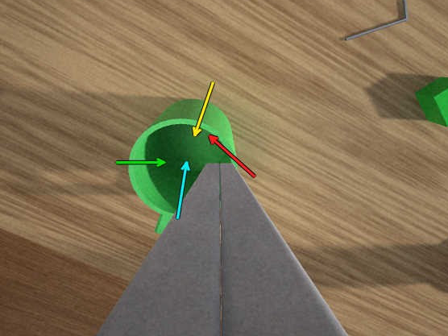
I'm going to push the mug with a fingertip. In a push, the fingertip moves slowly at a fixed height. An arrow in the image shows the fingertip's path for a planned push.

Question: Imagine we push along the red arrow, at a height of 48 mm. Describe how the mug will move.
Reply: It slides, and turns counterclockwise by about 40° (seen from above).
